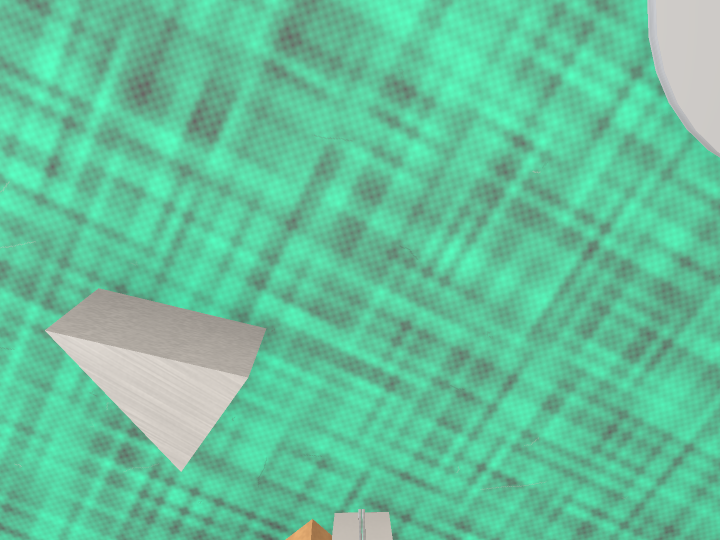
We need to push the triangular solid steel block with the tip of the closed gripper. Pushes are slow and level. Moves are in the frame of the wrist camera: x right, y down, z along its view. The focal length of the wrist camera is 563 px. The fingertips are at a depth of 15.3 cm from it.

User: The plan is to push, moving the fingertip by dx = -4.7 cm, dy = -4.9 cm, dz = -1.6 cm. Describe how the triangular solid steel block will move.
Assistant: It slides, and turns counterclockwise by about 35° (seen from above).

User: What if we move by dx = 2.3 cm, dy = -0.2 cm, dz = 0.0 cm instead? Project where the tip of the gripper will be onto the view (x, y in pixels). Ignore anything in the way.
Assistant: (446, 520)

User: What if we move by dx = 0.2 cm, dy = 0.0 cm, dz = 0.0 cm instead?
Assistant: (370, 527)

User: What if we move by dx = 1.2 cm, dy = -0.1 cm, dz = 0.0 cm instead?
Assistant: (406, 524)

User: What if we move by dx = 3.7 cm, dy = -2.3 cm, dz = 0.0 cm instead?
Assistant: (498, 441)

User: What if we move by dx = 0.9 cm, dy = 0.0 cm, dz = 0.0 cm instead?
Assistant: (394, 527)
